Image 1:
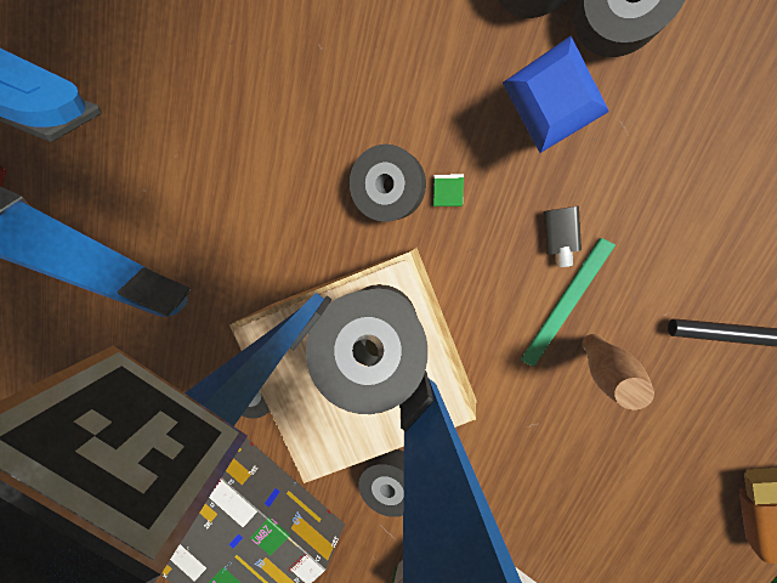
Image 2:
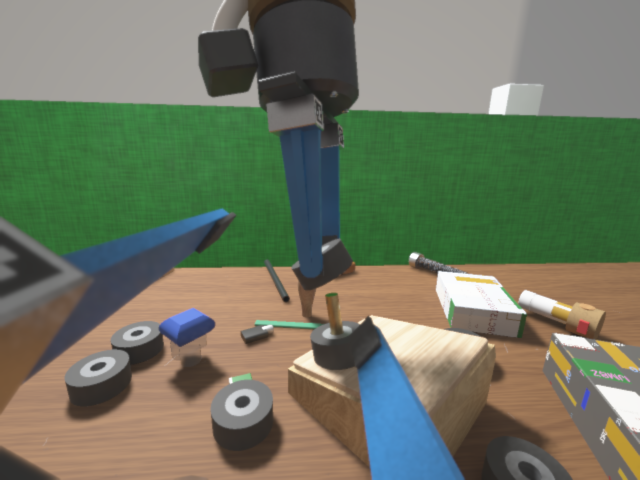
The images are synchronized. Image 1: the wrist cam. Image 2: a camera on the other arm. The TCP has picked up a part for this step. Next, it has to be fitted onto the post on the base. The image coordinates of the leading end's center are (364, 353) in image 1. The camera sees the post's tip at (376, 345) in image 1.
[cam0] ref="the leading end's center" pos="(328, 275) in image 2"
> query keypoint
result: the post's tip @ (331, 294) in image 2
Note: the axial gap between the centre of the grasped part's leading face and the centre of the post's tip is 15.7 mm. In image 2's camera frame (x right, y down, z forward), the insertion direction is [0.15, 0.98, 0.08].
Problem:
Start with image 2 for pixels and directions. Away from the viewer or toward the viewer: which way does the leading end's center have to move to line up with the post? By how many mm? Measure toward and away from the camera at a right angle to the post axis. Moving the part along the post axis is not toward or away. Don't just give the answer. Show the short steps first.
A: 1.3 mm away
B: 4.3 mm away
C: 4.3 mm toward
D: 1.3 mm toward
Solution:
Image 2: leading end at (328, 275), post at (331, 294)
Image 1: leading end at (364, 353), post at (376, 345)
Let g be the gap along the axis, d the offset away from image 2's camera, and s the offset to the right in image 2
s ≈ 0.1 mm
In image 2 it looks 13.8 mm out along the axis: 0.96 g + 0.29 d = 13.8
In image 1 it looks -4.2 mm across the axis (right is positive): 0.97 d - 0.25 s = -4.2
Solving: g = 15.7 mm, d = -4.3 mm
Answer: B
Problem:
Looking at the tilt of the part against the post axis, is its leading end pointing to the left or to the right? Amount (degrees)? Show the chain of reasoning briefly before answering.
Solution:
Leading end at (328, 275)
10 mm back along its center line: (321, 263)
If it were straight, that would be at (326, 261)
The difference has a component of 5.2 px to the left
At about 1.4 px/mm, that's 5.2 / 1.4 = 3.7 mm
Its rear end leans asin(3.7 / 10) = 22° that way, so its leading end points to the right
Answer: 22° right
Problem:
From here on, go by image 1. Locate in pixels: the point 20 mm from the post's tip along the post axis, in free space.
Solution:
(374, 360)
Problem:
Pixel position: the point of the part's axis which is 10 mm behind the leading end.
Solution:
(366, 351)
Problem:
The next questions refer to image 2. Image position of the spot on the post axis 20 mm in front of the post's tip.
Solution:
(327, 268)
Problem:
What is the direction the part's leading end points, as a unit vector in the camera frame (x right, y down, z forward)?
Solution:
[0.51, 0.86, 0.07]
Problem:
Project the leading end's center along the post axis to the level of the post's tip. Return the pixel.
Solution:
(331, 296)
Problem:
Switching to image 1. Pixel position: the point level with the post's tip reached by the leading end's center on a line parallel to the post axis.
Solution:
(367, 341)
